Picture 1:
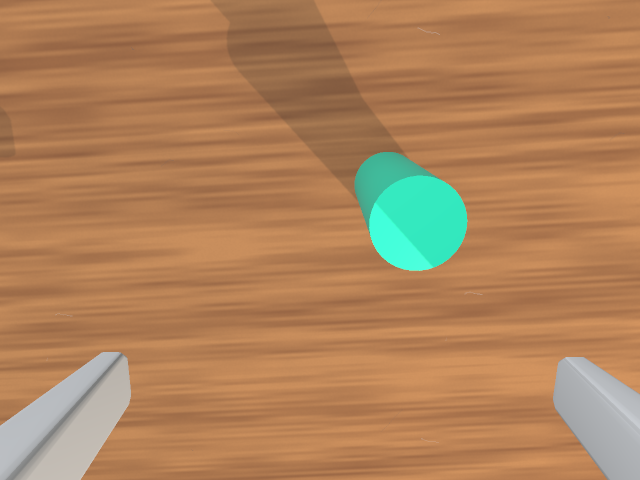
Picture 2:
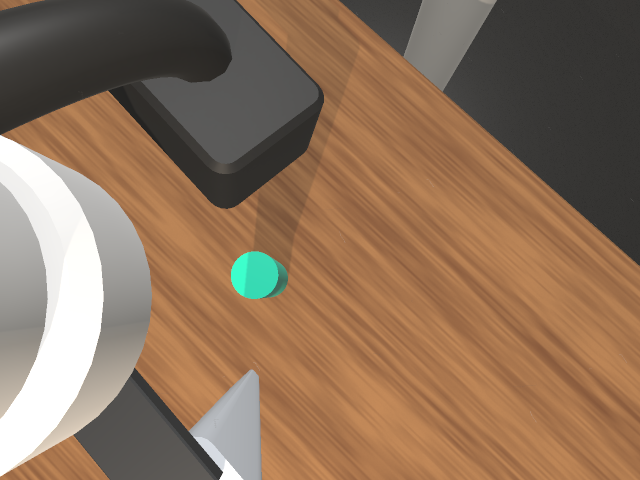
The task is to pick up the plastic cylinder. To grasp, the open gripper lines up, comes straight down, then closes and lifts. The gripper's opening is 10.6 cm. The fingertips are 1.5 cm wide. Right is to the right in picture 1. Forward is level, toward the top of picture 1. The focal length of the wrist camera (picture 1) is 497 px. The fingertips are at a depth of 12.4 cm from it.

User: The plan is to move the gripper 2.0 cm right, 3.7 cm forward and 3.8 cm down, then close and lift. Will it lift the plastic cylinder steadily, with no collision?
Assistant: Yes.

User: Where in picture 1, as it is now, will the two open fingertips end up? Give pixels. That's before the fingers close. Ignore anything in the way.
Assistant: (230, 202) and (580, 205)

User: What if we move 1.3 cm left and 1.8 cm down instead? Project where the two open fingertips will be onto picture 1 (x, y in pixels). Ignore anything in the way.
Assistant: (108, 345) and (482, 349)

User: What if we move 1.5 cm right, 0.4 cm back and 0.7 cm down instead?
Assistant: (198, 376) and (598, 380)

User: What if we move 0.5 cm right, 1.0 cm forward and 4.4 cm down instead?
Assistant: (191, 279) and (514, 282)

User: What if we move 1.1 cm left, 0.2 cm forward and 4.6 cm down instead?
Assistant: (148, 298) and (462, 301)

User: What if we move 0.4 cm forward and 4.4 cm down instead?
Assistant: (178, 295) and (496, 298)

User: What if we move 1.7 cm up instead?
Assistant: (99, 417) and (590, 423)
